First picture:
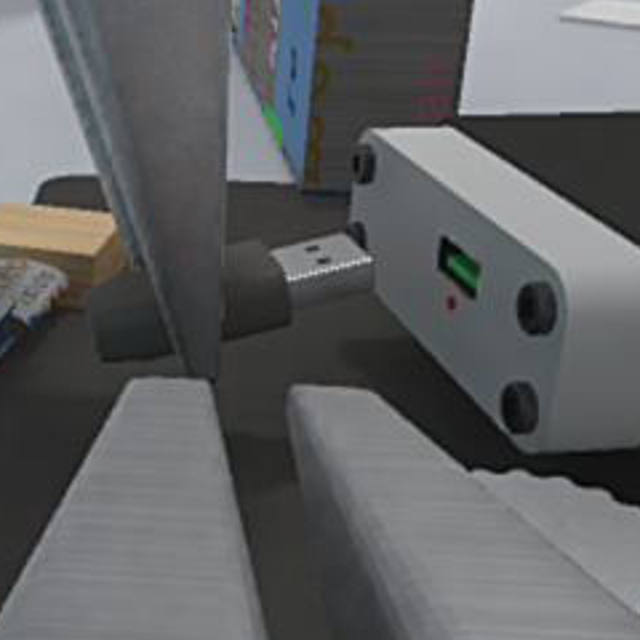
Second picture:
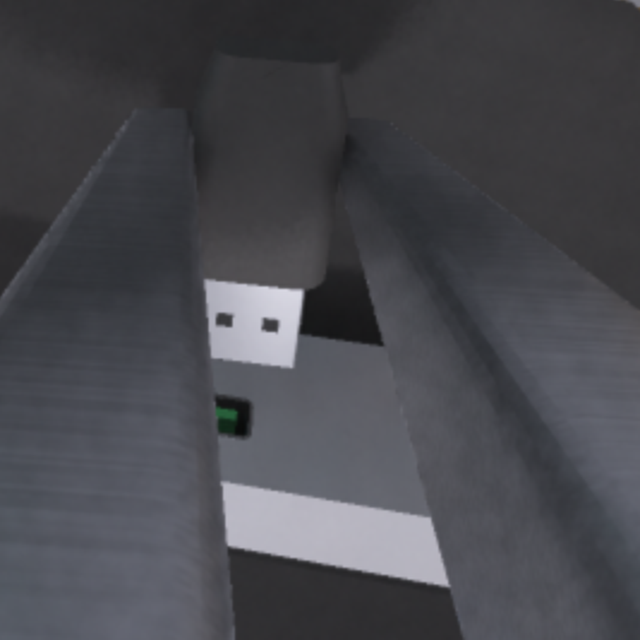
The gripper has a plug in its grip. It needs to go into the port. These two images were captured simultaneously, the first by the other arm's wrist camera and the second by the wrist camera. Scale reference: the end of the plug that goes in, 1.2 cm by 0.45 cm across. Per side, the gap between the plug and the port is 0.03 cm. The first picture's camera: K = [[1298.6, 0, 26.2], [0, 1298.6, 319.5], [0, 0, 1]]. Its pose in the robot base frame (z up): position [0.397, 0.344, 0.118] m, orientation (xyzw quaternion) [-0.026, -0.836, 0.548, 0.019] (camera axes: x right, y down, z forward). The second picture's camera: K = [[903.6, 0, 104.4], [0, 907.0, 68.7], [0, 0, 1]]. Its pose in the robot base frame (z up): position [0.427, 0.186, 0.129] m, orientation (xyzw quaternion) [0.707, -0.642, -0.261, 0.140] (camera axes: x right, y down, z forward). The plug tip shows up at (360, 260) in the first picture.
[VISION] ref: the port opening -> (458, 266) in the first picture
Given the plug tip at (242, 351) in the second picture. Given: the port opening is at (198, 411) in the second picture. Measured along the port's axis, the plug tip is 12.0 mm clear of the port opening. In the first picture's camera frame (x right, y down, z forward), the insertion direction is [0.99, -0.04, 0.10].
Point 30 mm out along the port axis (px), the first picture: (240, 274)
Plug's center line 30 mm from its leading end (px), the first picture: (148, 312)
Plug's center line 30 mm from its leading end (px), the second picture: (268, 121)
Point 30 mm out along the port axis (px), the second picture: (213, 237)
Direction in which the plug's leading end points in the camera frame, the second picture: [-0.04, 0.94, 0.35]
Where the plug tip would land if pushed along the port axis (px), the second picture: (235, 414)
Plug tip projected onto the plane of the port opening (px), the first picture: (444, 257)
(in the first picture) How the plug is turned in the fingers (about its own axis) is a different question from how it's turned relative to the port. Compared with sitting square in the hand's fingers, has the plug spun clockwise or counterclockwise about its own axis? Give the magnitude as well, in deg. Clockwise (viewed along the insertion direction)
Clockwise, 4°
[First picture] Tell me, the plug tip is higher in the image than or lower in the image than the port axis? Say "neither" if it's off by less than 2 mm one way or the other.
neither
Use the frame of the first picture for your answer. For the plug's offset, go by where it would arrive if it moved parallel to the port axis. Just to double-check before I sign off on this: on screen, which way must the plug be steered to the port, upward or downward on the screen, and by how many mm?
Downward, 1 mm
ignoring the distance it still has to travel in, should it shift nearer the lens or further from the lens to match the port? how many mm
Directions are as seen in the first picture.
nearer the lens, 4 mm
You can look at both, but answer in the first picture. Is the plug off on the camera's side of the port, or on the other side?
the other side
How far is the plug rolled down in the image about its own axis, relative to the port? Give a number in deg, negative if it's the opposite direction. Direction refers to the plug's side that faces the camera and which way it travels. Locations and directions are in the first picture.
-3
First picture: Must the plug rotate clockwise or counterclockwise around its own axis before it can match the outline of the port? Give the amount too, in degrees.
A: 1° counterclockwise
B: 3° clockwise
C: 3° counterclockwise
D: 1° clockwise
B
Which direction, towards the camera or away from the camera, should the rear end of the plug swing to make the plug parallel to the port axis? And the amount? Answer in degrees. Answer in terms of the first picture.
Towards, 5°
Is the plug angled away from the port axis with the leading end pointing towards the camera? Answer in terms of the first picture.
Yes
